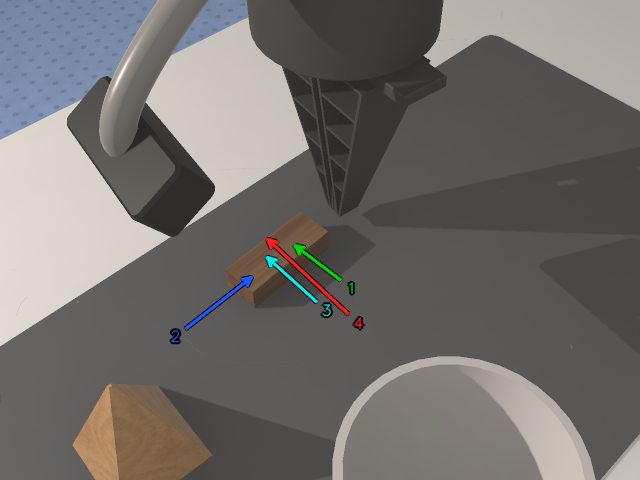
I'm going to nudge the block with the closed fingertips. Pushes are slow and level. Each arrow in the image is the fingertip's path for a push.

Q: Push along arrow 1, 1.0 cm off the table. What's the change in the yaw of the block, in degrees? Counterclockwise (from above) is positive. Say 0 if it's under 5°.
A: 26

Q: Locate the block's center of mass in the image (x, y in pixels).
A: (278, 258)
